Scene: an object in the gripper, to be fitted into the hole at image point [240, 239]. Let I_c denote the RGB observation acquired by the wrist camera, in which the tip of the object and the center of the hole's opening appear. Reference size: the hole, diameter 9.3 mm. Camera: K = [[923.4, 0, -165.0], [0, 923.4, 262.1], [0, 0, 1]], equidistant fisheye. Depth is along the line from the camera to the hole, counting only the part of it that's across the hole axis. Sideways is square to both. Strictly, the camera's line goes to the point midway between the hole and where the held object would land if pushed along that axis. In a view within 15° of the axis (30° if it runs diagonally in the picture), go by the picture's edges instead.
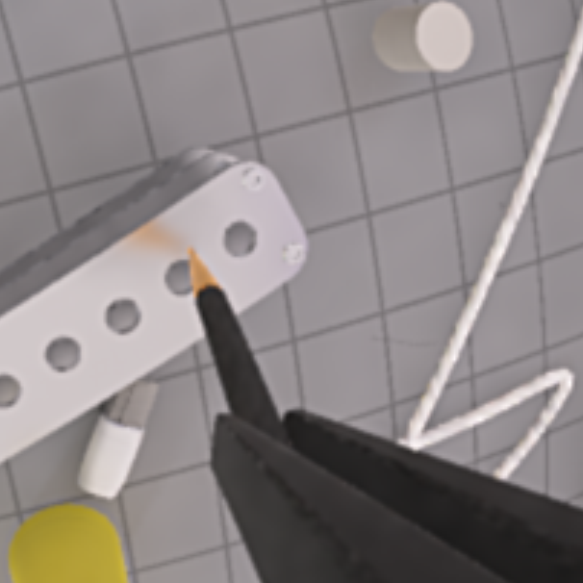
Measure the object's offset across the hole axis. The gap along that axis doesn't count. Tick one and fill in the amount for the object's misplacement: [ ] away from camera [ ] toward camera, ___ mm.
Toward camera, 10.3 mm

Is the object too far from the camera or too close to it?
Too close to the camera, by 10.3 mm.

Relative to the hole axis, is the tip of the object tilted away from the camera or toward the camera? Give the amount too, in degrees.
away, 6.8°

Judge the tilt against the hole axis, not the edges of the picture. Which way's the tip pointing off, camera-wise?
Away from the camera.

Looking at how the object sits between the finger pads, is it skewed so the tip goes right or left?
right

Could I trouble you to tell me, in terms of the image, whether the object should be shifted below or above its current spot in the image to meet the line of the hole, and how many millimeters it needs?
Above, 8.8 mm

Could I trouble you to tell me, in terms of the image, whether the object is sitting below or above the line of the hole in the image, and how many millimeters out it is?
Below, 8.8 mm

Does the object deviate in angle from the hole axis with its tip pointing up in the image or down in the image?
up

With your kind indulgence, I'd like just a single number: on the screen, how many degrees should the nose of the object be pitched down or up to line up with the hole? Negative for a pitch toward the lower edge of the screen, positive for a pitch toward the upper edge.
-7.3°
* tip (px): (190, 249)
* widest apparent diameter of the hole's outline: 37 px
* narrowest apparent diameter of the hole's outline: 34 px
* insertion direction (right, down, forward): [0.11, -0.20, 0.97]
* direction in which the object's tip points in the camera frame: [0.27, -0.24, 0.93]
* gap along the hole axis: 0.3 mm
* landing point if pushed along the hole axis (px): (189, 249)
